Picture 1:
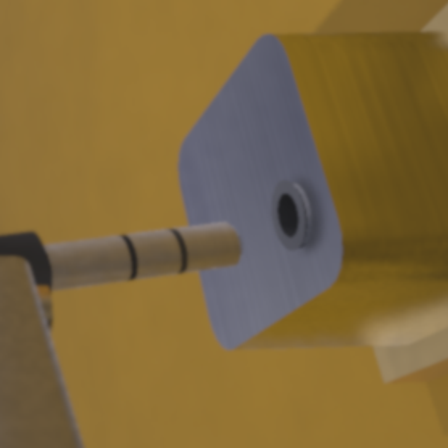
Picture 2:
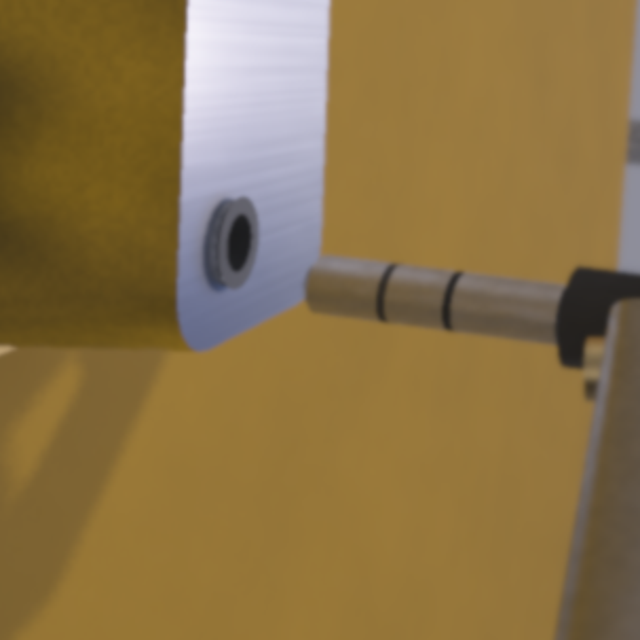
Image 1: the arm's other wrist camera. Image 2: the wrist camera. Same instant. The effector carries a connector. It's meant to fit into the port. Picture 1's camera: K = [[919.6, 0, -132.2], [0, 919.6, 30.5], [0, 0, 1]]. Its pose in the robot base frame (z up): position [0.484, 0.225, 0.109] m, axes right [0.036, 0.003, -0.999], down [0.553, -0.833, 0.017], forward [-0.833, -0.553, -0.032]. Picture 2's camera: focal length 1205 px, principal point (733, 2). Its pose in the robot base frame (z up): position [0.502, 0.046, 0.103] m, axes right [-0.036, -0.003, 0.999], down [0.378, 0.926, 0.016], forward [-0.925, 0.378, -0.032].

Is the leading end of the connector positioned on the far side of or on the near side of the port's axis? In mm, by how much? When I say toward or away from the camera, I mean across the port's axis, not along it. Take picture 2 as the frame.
4.6 mm to the near side
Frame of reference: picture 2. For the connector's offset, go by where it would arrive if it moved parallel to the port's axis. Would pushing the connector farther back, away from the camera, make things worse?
No
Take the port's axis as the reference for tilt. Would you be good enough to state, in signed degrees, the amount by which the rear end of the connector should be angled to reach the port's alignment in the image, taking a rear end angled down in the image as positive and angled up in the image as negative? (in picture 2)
-5°
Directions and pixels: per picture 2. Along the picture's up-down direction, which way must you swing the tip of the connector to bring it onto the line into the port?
Downward
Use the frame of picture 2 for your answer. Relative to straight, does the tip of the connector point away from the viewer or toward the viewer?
away
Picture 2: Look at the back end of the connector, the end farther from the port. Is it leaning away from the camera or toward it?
Toward it
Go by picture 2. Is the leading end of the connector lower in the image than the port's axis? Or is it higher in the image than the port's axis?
Lower
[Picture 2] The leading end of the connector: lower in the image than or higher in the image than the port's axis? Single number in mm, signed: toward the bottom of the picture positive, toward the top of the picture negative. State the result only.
4.3
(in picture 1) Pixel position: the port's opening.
(288, 215)
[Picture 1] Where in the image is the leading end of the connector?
(234, 243)
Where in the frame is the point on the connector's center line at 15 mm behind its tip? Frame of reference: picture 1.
(137, 256)
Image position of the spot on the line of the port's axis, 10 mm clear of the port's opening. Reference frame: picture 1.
(223, 216)
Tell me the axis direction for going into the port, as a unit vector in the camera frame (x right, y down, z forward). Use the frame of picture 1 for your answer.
[1.00, -0.02, 0.03]
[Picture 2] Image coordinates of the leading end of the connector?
(312, 282)
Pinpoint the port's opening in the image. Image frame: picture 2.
(239, 242)
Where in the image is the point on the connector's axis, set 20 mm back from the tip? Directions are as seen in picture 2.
(483, 305)
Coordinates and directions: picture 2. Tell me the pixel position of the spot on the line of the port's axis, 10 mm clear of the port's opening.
(324, 244)
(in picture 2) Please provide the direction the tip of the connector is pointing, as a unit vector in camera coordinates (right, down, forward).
[-0.98, -0.08, 0.16]
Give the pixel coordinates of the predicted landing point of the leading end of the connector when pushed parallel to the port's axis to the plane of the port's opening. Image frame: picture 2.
(217, 280)
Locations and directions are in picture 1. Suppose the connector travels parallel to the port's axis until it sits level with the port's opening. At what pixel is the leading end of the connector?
(307, 241)
